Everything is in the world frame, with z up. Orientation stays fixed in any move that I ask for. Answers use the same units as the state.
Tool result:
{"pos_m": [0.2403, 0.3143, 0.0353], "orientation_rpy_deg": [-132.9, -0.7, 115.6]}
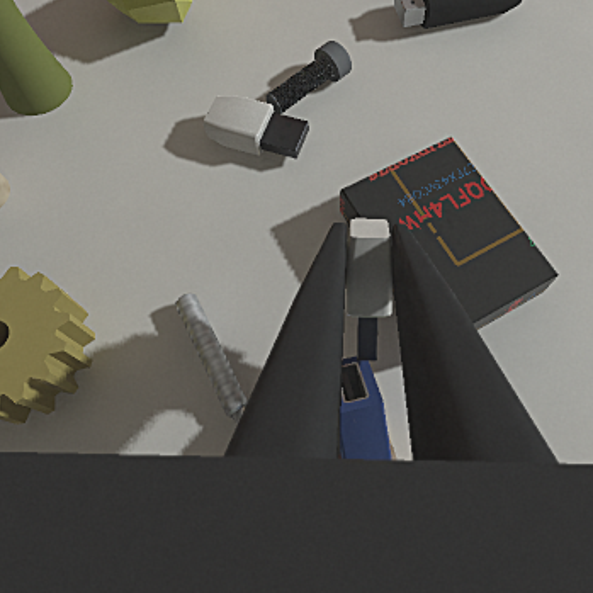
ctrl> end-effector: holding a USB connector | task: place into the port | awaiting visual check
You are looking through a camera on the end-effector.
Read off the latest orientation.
[-132.9, -0.7, 115.6]

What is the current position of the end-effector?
[0.2403, 0.3143, 0.0353]
